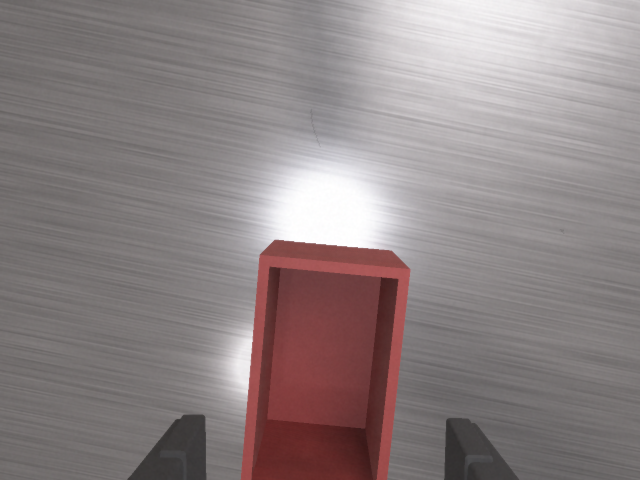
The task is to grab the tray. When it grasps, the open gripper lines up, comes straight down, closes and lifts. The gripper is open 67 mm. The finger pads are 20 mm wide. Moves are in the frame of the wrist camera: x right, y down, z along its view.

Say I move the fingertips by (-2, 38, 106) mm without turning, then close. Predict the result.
It's held firmly, and lifts cleanly.

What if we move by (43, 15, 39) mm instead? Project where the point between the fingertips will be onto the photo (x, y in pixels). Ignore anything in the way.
(447, 455)

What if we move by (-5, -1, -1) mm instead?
(307, 453)

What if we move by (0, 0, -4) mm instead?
(325, 461)
